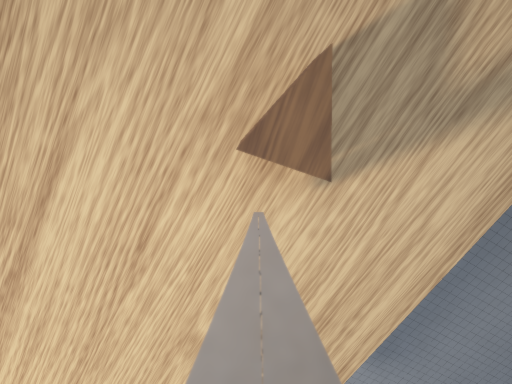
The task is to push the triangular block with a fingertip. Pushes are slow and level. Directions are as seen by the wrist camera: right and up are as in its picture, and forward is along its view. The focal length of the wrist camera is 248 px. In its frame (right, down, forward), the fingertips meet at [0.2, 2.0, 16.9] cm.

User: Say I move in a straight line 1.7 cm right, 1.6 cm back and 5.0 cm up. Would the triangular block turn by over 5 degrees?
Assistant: No
